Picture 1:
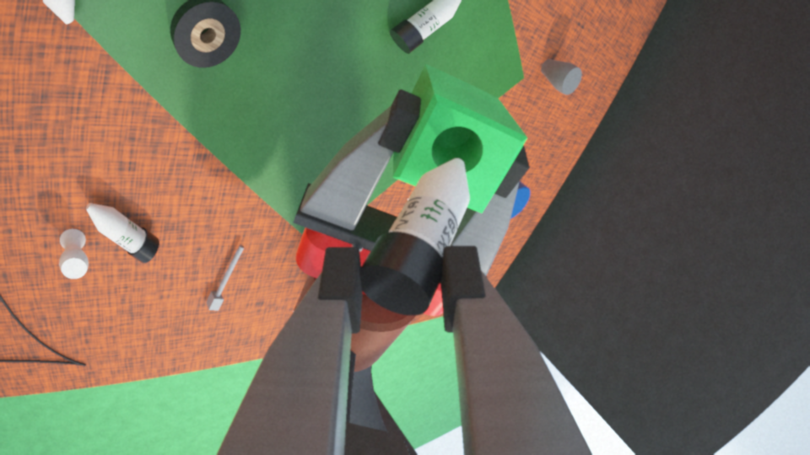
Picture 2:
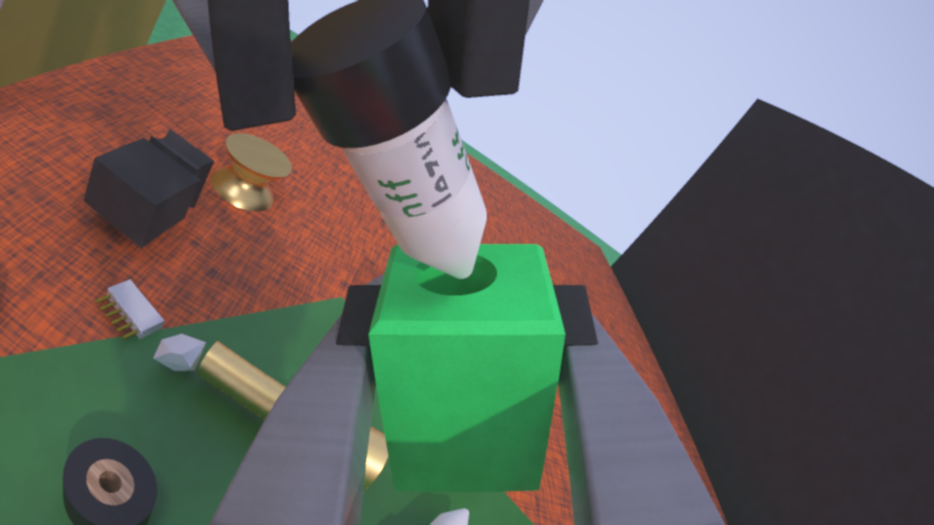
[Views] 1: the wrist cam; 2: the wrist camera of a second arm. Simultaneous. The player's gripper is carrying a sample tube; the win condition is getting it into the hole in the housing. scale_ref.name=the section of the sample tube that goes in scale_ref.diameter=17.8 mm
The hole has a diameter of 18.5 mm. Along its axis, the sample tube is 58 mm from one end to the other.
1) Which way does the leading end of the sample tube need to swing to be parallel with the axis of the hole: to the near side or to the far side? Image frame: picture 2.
near side
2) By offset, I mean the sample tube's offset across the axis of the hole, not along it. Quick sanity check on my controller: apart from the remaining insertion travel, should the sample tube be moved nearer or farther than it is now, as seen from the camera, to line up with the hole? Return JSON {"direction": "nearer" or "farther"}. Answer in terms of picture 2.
{"direction": "farther"}
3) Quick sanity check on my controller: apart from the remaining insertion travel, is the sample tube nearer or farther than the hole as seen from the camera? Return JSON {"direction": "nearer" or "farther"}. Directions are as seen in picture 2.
{"direction": "nearer"}
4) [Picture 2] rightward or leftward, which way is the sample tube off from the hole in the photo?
rightward
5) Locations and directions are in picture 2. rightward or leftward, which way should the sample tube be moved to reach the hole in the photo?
leftward
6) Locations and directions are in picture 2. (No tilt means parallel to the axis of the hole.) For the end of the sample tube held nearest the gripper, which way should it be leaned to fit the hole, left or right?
right
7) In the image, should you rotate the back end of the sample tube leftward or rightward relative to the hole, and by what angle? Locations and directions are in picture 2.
Rightward, 15°
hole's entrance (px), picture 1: [457, 150]
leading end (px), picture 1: [458, 163]
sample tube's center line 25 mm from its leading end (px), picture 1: [434, 210]
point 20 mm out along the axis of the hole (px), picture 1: [465, 175]
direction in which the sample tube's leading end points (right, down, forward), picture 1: [0.38, -0.69, 0.62]
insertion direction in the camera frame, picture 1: [-0.01, -0.54, 0.84]
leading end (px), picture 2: [462, 270]
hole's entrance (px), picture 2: [455, 272]
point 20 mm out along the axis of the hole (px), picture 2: [454, 187]
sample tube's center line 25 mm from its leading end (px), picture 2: [425, 190]
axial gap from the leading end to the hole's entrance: 2.6 mm
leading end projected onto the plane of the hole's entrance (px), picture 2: [462, 280]
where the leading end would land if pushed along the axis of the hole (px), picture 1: [457, 160]
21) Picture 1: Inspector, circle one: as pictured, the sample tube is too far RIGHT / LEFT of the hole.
Left
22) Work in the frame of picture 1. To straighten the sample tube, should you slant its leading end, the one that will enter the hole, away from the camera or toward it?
away
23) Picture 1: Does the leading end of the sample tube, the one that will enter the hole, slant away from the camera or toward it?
toward
